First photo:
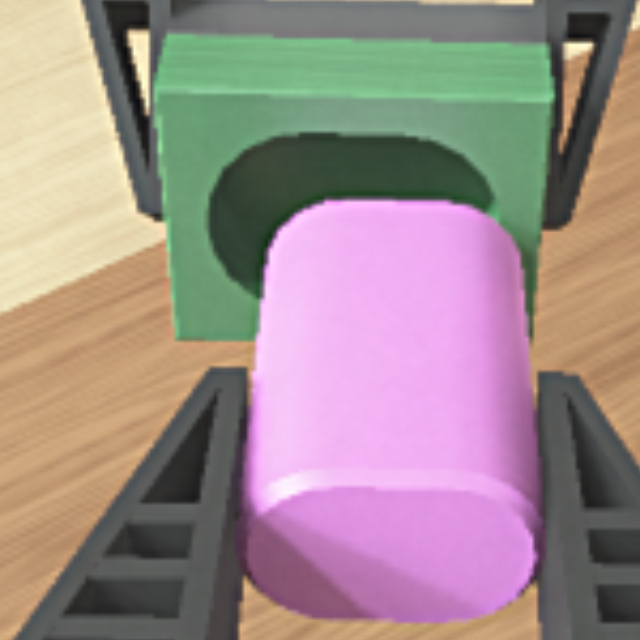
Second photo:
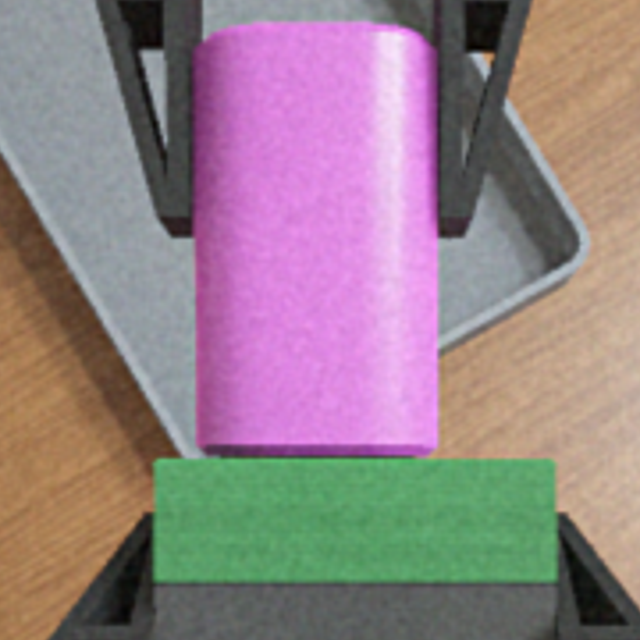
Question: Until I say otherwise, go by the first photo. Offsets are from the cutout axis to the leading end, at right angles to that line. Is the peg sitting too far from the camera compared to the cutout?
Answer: Yes
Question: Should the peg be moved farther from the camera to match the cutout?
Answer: No
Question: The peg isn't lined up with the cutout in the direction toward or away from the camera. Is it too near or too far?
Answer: Too far
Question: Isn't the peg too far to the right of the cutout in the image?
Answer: Yes
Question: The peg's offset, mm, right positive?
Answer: 5 mm
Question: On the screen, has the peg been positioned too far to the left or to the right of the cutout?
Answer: It has been positioned too far to the right.
